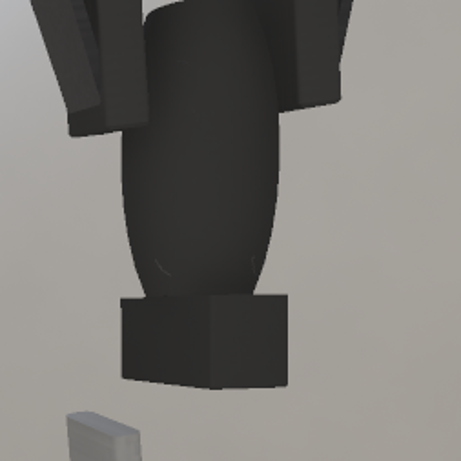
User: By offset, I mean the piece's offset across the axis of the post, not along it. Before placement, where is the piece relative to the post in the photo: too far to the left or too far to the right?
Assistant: It's too far to the right.
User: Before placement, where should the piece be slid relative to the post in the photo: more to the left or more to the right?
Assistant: It should be slid more to the left.
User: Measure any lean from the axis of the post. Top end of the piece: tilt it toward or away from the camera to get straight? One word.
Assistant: toward
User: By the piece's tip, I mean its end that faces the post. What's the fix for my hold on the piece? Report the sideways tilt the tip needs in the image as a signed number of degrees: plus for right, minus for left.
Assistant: 4.0°
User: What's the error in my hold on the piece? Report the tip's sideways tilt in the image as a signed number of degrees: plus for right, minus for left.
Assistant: -4.0°
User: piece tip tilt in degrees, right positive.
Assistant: -4.0
